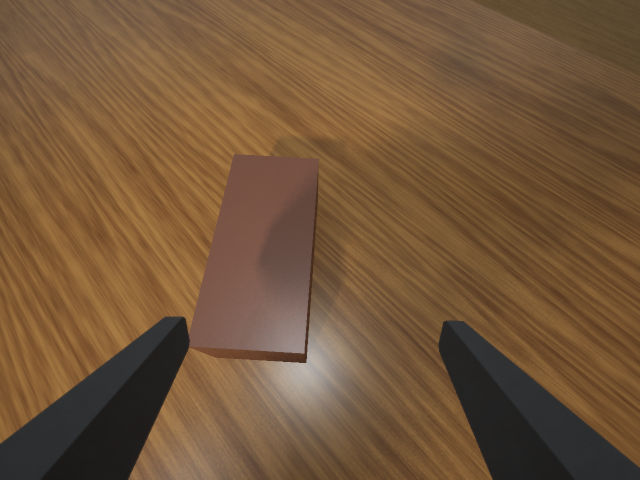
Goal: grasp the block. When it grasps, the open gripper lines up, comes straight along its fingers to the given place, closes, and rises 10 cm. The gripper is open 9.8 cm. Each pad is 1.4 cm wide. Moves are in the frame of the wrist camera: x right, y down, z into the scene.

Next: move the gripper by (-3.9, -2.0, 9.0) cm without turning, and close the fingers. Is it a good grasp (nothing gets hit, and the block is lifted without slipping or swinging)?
Yes
